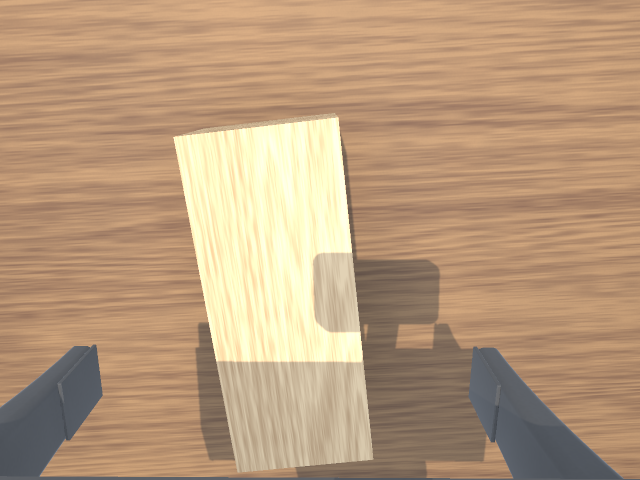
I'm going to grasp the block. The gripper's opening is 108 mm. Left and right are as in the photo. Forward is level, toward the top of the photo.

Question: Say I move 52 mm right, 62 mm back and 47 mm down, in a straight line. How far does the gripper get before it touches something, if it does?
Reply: All the way
